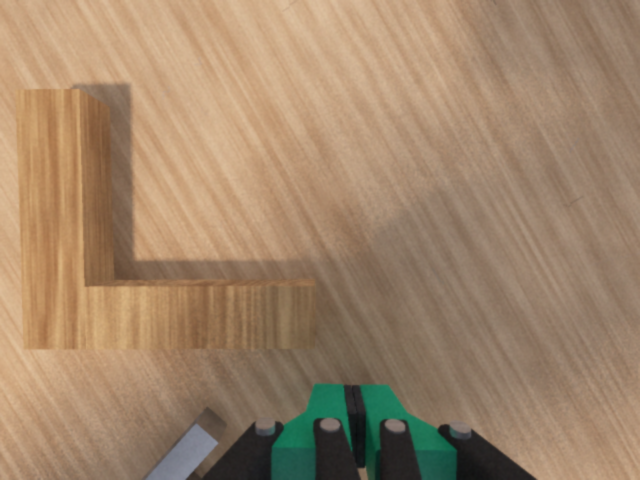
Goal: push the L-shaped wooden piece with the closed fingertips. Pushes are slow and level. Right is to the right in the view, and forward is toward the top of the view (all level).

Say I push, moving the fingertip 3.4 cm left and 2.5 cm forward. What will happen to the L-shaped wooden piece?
It slides, and turns counterclockwise by about 10° (seen from above).
